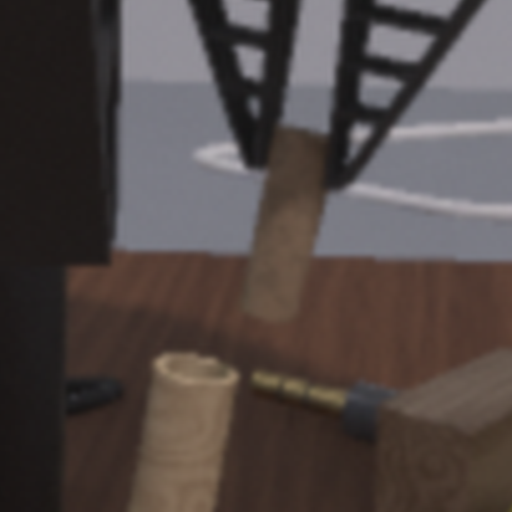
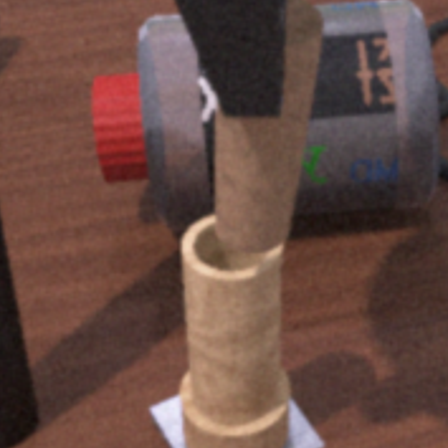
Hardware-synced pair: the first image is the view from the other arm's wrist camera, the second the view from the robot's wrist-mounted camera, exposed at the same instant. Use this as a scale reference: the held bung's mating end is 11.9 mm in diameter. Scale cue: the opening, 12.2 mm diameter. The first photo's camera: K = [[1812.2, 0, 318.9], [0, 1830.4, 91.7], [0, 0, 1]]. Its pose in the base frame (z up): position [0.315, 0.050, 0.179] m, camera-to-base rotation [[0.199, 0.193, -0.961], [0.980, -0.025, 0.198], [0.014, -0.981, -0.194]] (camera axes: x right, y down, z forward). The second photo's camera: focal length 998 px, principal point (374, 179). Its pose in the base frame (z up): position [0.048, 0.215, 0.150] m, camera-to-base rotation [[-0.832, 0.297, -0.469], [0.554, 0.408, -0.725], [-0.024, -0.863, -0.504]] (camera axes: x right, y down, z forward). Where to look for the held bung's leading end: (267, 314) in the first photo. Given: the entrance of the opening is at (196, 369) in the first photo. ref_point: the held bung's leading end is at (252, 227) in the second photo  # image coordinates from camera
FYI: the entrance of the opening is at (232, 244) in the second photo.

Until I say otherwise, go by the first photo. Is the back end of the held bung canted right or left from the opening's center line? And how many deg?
3° right

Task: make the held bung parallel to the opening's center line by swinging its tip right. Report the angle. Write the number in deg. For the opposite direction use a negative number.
+3

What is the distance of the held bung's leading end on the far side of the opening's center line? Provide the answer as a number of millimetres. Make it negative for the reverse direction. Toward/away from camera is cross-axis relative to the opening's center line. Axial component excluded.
+0.1

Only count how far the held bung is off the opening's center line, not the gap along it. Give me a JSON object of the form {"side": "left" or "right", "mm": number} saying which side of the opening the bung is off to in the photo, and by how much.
{"side": "right", "mm": 11.1}

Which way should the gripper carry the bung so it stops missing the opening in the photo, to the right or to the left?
It should carry it to the left.

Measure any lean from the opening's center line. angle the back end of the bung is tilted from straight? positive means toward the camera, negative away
-4°

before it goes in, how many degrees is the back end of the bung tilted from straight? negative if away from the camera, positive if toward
-4°

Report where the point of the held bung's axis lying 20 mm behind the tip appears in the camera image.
(291, 208)

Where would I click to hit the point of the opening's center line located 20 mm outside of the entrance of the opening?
(214, 266)

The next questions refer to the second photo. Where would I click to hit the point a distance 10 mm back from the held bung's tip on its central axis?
(257, 173)

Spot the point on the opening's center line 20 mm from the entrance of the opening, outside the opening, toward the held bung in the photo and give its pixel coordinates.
(229, 142)

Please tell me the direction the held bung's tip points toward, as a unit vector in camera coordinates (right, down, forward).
[-0.15, 0.76, 0.63]

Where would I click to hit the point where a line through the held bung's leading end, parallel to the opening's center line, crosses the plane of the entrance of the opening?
(252, 292)

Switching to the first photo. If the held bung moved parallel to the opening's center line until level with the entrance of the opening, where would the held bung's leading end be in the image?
(255, 380)

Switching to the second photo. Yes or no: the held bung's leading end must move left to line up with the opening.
Yes

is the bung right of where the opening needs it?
yes
